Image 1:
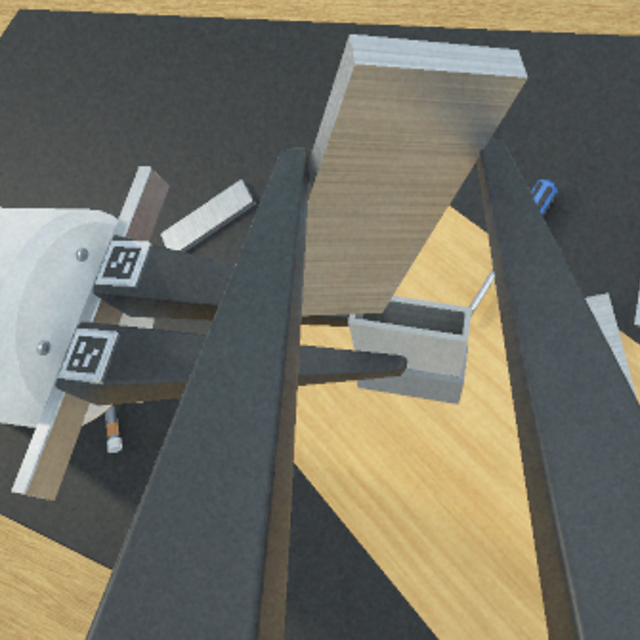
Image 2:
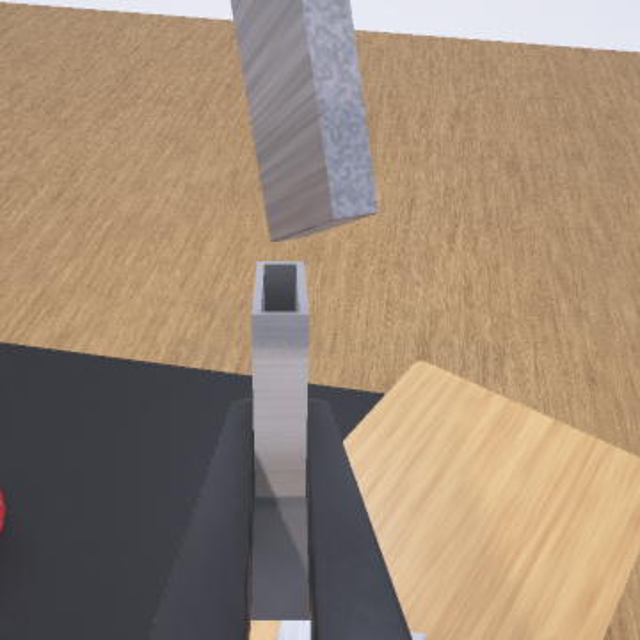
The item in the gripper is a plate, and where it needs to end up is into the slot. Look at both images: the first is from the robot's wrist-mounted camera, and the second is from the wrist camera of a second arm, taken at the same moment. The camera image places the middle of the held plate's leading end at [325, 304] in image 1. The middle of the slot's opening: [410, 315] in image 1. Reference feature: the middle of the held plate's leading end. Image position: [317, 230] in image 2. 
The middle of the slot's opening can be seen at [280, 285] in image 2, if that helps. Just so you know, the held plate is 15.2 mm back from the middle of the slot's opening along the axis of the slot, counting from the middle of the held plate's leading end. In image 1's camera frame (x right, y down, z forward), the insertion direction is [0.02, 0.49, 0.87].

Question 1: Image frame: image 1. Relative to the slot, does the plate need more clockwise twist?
Yes.

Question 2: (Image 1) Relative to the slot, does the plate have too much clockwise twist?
No.

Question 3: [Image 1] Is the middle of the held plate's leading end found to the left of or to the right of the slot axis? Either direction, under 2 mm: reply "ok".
Left

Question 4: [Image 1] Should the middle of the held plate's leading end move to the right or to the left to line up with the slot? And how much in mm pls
22 mm right

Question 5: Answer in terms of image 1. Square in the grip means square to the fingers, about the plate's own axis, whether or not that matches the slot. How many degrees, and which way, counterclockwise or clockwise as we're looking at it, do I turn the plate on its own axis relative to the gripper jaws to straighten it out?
8 degrees clockwise

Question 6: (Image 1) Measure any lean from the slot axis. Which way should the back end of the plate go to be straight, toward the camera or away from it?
Toward the camera, by 4°.

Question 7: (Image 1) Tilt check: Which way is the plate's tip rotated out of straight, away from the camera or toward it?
The tip is rotated 4° toward the camera.

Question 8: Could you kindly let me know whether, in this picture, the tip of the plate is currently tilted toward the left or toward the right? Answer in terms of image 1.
The tip is tilted toward the left.

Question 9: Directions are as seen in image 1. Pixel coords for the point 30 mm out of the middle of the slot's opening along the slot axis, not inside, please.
[409, 274]

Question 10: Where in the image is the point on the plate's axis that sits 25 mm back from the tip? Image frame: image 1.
[347, 256]

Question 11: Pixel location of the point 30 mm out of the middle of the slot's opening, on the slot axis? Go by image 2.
[280, 111]

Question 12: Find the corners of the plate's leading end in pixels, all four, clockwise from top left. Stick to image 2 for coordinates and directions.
[270, 242], [334, 220], [378, 213], [305, 237]

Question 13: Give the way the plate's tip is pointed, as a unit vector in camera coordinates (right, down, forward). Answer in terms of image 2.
[0.17, 0.96, 0.22]

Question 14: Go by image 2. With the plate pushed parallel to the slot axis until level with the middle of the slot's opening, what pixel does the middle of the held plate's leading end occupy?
[315, 324]

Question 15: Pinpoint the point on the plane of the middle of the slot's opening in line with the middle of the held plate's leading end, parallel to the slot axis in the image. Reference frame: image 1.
[331, 322]

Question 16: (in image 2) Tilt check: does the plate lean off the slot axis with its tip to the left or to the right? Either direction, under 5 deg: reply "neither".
Right

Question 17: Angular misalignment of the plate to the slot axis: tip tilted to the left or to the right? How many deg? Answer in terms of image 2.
10 deg right
